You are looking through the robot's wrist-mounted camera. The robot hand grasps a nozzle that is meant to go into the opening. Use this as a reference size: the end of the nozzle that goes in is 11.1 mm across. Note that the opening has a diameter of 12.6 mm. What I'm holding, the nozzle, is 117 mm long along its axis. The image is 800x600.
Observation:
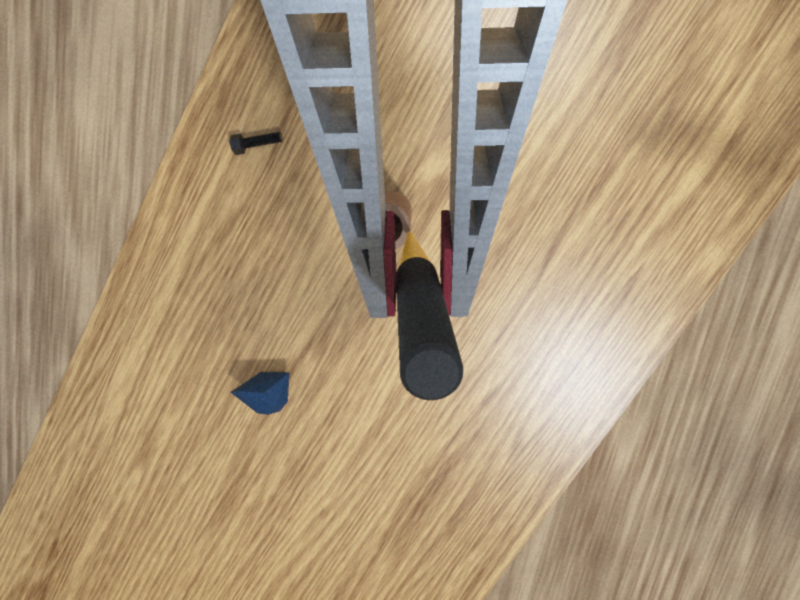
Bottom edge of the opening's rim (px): (385, 244)
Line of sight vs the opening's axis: 8°
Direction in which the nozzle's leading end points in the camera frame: [-0.02, -0.32, 0.95]
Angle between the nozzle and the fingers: 67°

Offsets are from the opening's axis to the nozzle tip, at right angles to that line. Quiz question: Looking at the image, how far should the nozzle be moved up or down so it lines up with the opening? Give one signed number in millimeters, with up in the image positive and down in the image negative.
+2.1 mm

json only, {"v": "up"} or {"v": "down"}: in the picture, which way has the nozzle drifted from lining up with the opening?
{"v": "down"}
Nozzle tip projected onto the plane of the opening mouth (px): (409, 233)
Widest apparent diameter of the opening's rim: 34 px
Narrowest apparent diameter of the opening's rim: 33 px
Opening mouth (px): (385, 227)

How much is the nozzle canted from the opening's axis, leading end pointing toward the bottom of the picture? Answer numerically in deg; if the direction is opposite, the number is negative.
-4

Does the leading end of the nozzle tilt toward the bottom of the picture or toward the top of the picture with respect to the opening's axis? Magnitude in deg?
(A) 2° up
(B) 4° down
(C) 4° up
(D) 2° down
C

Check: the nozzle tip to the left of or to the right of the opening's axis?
Right

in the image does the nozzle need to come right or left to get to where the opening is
left

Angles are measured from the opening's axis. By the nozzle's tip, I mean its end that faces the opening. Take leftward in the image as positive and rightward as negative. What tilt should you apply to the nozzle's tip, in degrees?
-3°

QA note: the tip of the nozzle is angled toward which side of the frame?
Left
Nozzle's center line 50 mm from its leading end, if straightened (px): (407, 259)
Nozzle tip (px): (409, 234)
